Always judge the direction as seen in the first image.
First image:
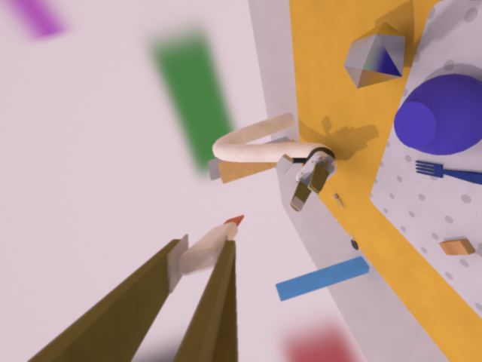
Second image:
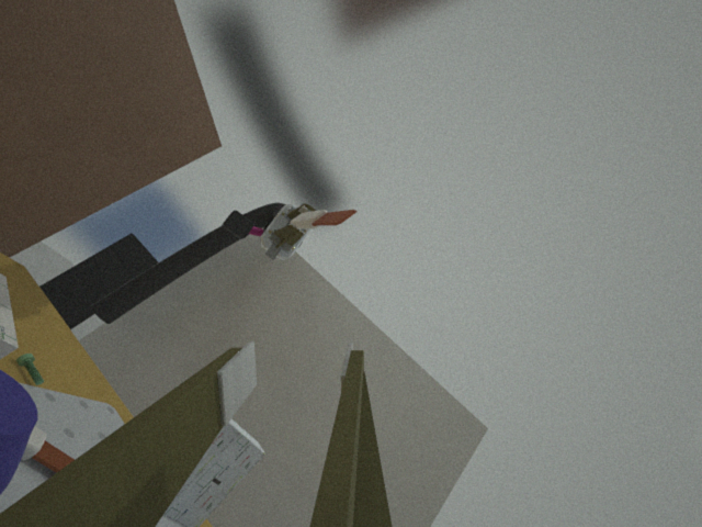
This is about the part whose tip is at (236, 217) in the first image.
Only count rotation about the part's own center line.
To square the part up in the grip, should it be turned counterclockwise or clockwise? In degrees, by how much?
Clockwise, 18 deg
